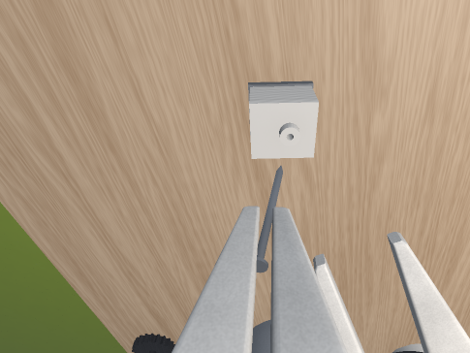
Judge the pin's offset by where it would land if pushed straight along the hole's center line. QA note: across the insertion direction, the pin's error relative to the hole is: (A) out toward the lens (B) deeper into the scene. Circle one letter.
B
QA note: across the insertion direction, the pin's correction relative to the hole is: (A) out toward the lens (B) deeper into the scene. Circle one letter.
A
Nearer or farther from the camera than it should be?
farther
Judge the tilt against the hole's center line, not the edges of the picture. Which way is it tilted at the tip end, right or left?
right
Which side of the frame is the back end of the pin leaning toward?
Left
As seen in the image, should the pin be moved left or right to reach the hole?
Right
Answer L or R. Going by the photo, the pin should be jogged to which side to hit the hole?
R
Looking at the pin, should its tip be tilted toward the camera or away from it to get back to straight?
away
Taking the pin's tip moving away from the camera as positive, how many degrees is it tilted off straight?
-3°
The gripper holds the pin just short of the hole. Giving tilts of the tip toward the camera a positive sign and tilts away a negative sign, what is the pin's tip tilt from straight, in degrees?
+3°
